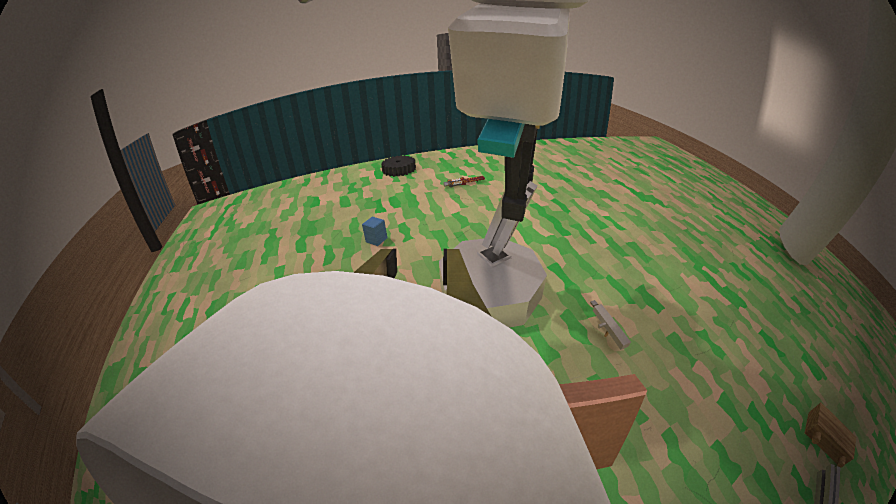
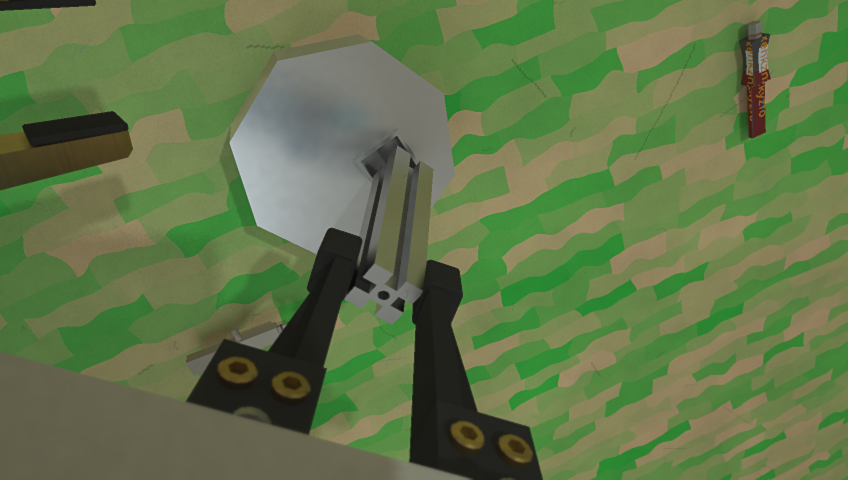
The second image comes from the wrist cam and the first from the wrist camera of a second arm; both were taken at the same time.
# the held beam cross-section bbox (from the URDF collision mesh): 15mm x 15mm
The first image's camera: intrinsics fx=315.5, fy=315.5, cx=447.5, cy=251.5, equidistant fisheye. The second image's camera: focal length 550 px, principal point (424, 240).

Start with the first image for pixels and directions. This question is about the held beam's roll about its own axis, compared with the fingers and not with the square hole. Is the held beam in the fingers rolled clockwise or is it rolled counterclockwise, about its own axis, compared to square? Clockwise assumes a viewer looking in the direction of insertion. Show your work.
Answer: Across its leading end, its midline runs from (486, 238) to (503, 249)
Square in the fingers, that would run from (485, 240) to (504, 247)
So it's rolled about 16° clockwise
So: clockwise

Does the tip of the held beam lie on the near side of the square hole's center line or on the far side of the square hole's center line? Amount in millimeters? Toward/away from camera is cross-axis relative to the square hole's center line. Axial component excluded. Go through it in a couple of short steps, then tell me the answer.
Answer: The first image: leading end at (495, 244), square hole at (494, 253)
The second image: leading end at (403, 172), square hole at (390, 165)
Let g be the gap along the axis, d the offset away from the first image's camera, and s the offset to the right in the first image
s ≈ 0.1 mm
In the first image it looks 7.3 mm out along the axis: 0.79 g + 0.61 d = 7.3
In the second image it looks 2.1 mm across the axis (right is positive): 0.74 d - 0.67 s = 2.1
Solving: g = 7.0 mm, d = 2.9 mm
So: 2.9 mm to the far side

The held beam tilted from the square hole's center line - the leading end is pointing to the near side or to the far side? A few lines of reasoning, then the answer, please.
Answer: Leading end at (495, 244)
20 mm back along its center line: (502, 228)
If it were straight, that would be at (496, 221)
The difference has a component of 4.4 px to the near side
At about 0.76 px/mm, that's 4.4 / 0.76 = 5.8 mm
Its tail end leans asin(5.8 / 20) = 17° that way, so its leading end points to the far side
So: far side

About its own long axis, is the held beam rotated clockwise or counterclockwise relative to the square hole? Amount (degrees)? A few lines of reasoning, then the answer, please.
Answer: Across its leading end, its midline runs from (486, 238) to (503, 249)
Matched to the square hole, that would run from (489, 236) to (500, 251)
So it's rolled about 24° counterclockwise
So: 24° counterclockwise

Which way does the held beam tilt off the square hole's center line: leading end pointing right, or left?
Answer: left

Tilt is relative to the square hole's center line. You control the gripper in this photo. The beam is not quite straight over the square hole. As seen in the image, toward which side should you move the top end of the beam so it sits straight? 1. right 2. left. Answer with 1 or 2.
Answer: 2
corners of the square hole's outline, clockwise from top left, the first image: (479, 251), (496, 245), (508, 255), (492, 262)
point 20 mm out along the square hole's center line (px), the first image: (495, 231)
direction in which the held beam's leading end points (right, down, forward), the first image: [-0.15, 0.54, 0.83]
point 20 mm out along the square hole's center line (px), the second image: (404, 184)
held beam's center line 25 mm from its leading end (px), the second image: (396, 212)
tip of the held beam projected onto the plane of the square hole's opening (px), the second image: (398, 166)
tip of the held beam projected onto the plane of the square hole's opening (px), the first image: (494, 251)
